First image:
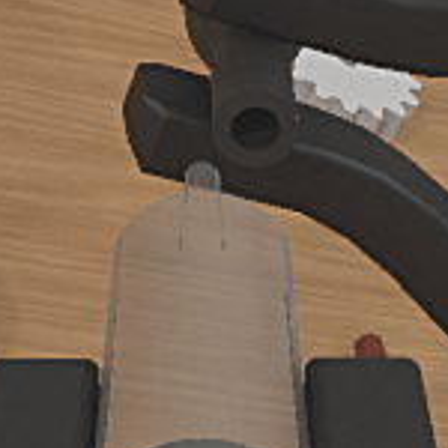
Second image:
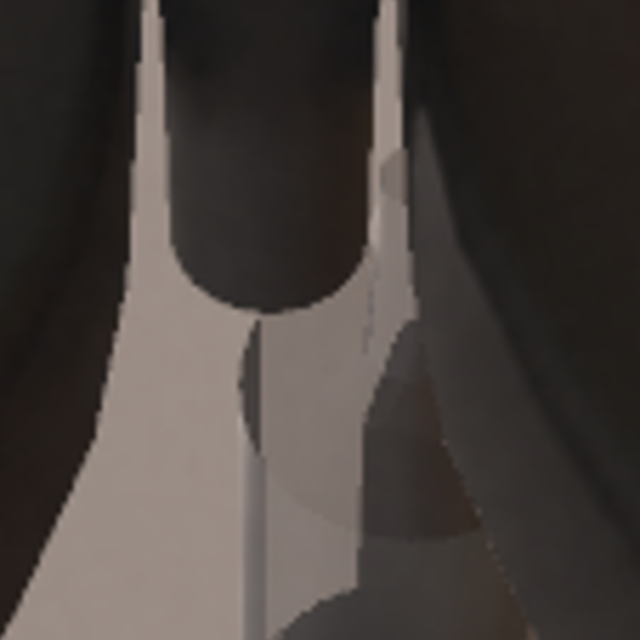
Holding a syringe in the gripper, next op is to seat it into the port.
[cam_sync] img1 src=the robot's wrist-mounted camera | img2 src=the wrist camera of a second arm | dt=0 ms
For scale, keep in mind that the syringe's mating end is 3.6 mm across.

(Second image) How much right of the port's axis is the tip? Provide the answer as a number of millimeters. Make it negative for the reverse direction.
5
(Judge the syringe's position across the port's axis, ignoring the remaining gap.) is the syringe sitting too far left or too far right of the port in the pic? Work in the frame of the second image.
too far right
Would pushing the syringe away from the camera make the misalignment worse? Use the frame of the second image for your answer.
Yes
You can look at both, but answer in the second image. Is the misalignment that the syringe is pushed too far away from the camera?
Yes
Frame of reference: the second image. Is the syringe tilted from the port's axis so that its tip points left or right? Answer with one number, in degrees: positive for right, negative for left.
0.0
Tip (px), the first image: (202, 177)
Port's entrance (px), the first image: (255, 129)
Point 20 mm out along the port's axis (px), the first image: (264, 259)
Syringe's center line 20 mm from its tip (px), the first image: (202, 313)
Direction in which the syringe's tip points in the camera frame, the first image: [-0.03, -0.54, 0.84]
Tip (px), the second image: (419, 175)
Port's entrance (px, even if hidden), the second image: (269, 227)
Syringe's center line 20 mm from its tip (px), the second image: (402, 465)
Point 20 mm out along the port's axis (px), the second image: (269, 516)
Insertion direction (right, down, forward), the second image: [0.00, -0.74, -0.67]
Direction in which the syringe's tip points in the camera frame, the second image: [0.00, -0.74, -0.67]
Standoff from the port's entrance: 1 mm
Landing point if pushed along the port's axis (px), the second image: (420, 166)
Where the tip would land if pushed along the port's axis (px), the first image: (202, 174)
